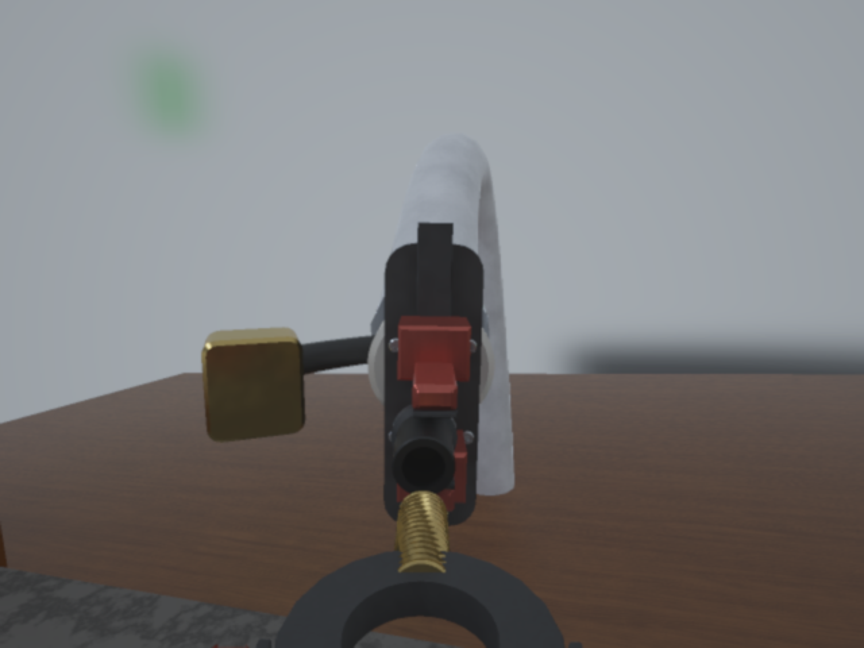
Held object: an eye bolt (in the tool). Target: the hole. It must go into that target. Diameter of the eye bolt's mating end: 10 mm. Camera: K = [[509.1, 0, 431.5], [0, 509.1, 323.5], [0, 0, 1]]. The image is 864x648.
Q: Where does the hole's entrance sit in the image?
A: [423, 467]

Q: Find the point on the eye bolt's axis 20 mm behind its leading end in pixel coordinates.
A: [421, 578]

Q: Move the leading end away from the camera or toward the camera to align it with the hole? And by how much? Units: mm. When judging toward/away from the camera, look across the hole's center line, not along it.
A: 0.0 mm

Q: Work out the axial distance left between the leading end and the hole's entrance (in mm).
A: 20.7 mm

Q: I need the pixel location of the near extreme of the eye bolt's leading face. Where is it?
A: [423, 490]

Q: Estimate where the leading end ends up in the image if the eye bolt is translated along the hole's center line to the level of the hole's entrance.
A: [423, 467]

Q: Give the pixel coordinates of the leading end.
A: [422, 512]
